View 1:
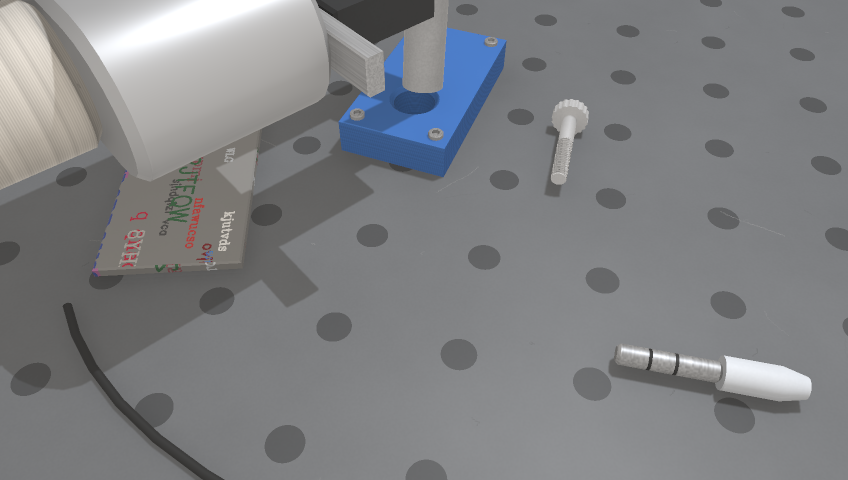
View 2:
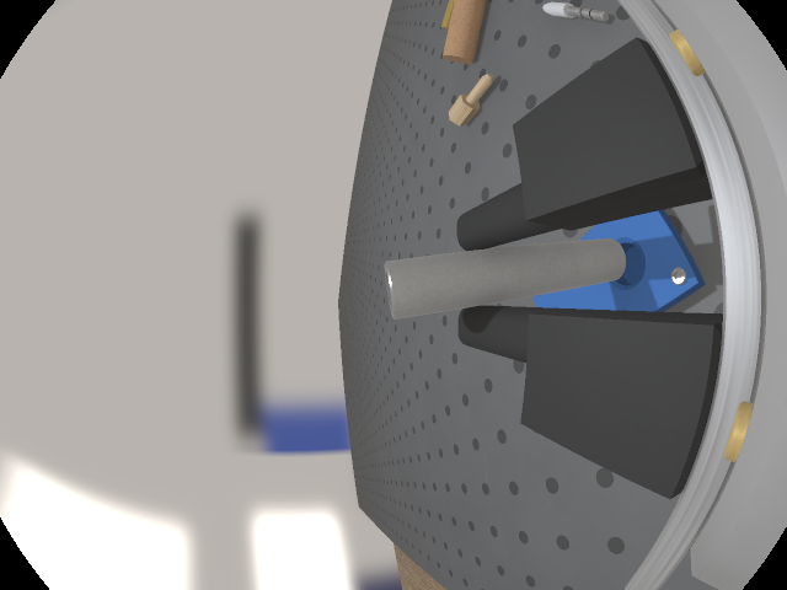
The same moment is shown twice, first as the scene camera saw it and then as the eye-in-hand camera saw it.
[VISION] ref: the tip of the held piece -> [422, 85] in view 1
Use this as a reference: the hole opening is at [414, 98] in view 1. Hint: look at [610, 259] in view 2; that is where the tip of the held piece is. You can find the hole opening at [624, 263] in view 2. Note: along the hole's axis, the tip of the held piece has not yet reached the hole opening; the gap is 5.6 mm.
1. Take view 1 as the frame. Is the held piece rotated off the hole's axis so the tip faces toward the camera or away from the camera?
Toward
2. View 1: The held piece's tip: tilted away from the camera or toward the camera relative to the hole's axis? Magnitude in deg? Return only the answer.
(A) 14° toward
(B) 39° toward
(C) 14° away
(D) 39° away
A
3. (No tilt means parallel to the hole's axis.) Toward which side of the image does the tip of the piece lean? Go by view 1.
Left
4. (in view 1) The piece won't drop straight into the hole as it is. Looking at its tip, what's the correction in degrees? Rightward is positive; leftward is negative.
+3°
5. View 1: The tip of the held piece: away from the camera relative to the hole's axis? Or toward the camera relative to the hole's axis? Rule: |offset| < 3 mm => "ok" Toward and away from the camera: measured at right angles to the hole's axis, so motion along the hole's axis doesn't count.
ok
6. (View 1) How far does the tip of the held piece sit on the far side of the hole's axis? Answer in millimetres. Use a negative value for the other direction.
1.1
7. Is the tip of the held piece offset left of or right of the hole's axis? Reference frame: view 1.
Right
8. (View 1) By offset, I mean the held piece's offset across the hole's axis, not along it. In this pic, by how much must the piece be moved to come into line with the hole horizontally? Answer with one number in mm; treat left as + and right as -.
+3.3 mm
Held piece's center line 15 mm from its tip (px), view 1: [424, 47]
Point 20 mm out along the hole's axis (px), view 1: [414, 54]
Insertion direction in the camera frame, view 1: [0.00, 0.67, 0.74]
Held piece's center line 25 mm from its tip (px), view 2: [564, 265]
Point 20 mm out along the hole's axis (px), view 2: [598, 258]
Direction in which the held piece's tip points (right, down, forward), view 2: [0.99, -0.15, 0.08]
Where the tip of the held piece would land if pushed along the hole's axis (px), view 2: [617, 261]
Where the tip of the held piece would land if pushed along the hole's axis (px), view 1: [422, 97]
